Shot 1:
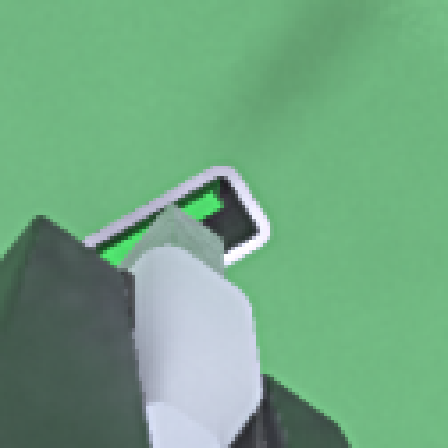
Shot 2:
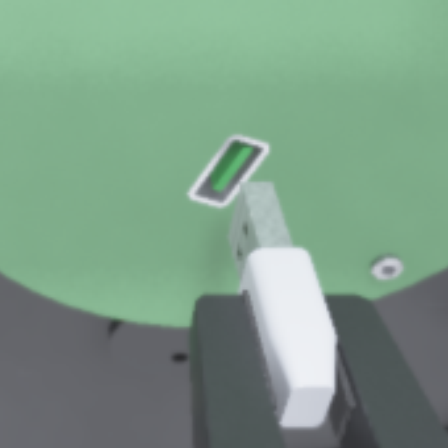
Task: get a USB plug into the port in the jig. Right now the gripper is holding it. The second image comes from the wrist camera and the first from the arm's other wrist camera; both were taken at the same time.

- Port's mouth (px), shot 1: [164, 247]
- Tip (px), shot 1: [141, 288]
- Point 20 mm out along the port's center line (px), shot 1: [165, 364]
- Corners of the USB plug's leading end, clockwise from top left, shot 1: [170, 200], [224, 240], [113, 373], [60, 335]
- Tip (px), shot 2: [249, 209]
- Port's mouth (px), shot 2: [228, 171]
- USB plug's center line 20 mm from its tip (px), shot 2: [285, 331]
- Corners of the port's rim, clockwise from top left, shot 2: [234, 138], [265, 147], [222, 203], [192, 195]
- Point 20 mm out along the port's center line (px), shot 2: [257, 280]
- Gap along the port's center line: 8.0 mm
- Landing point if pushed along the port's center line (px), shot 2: [238, 168]
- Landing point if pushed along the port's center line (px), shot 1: [142, 244]
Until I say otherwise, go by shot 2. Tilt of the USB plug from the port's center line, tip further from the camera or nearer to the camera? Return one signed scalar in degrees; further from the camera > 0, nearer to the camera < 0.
-2.3
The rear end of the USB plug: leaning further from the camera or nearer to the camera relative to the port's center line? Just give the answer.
Further
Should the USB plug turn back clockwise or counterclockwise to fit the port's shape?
clockwise
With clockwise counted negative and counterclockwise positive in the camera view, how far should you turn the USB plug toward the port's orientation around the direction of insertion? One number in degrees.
-21.2°
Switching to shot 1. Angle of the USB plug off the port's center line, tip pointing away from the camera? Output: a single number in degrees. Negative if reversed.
2.3
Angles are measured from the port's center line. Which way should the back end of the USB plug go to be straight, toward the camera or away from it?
Away from the camera, by 2.3°.
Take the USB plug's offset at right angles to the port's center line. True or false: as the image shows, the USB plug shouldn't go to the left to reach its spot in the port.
True
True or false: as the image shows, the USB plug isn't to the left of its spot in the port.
False
